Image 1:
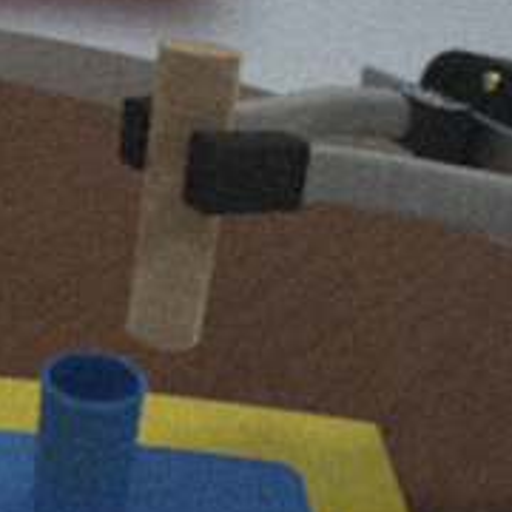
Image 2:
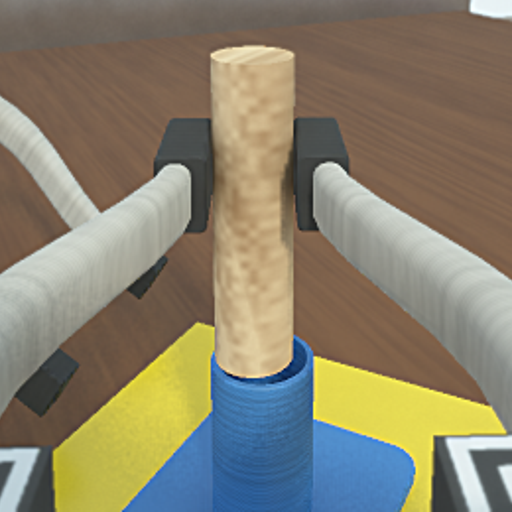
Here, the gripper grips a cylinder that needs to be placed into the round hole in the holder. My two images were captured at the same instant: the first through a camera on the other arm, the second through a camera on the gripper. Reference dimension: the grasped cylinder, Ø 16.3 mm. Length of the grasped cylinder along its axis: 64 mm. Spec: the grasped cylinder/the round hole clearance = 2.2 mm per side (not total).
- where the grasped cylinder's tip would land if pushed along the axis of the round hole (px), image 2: [254, 399]
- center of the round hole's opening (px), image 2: [262, 356]
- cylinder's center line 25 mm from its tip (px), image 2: [253, 242]
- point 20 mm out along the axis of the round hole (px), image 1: [102, 298]
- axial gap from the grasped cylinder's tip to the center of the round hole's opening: 11 mm
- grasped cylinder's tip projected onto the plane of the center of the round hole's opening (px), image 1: [156, 371]
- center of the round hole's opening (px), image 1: [94, 377]
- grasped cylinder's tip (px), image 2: [254, 353]
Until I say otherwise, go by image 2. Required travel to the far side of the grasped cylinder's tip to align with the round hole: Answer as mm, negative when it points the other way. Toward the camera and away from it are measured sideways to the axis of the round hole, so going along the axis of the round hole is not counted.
15
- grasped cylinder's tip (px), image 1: [162, 331]
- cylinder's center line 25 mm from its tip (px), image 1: [178, 228]
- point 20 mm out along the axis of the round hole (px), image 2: [262, 276]
